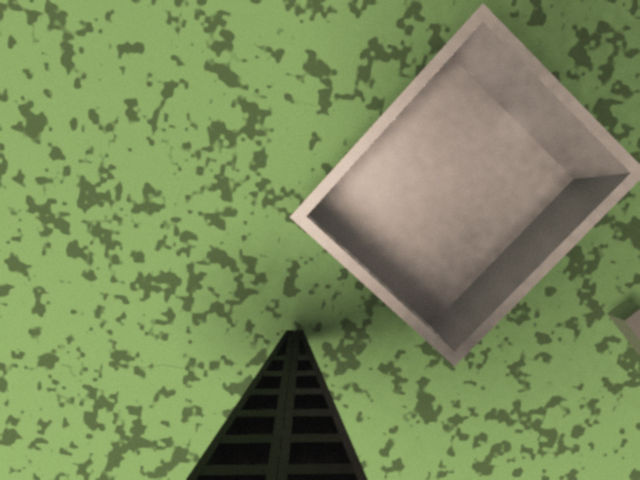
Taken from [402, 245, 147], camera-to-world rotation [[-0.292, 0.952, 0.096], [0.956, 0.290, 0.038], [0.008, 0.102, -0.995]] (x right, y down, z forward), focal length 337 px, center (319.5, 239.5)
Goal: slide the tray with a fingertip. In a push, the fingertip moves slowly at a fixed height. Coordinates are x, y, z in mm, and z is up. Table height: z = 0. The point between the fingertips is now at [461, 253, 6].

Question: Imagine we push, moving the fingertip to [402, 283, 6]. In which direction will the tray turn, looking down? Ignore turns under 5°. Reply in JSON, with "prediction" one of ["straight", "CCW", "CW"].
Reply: {"prediction": "straight"}

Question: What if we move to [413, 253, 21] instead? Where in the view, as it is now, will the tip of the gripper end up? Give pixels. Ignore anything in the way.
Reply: [328, 238]

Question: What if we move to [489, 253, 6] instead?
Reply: [277, 398]

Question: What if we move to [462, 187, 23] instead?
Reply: [123, 313]

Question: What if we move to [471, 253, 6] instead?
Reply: [288, 362]
